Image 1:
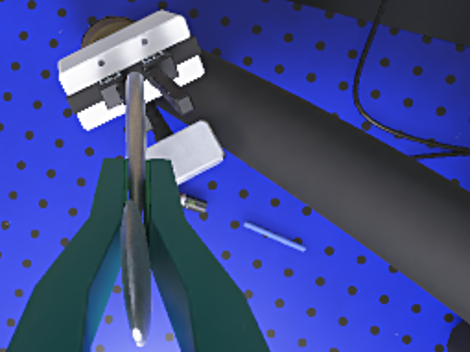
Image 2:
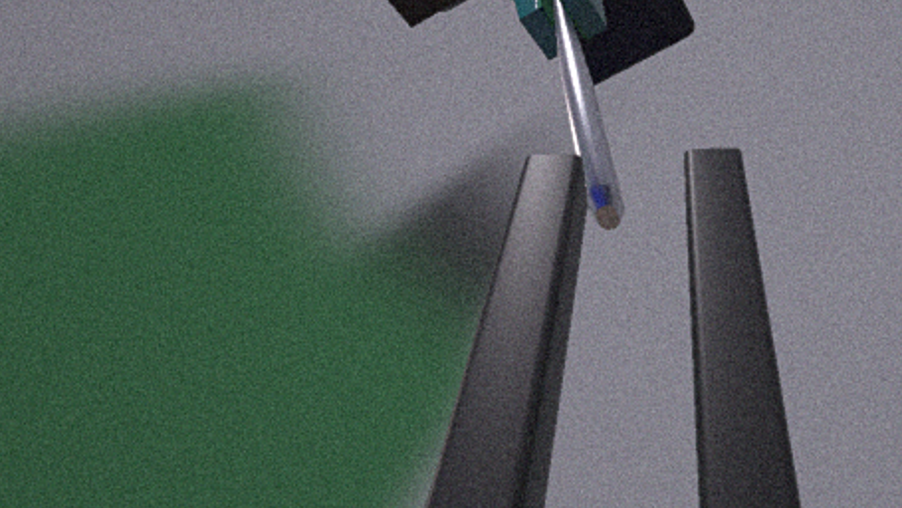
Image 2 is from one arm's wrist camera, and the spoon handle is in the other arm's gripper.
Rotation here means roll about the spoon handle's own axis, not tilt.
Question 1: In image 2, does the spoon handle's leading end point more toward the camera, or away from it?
toward
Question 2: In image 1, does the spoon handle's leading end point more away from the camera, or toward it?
away
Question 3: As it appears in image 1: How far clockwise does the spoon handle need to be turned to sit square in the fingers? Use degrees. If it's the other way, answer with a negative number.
11.2
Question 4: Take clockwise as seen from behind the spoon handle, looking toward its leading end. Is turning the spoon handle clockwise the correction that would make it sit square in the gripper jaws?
yes
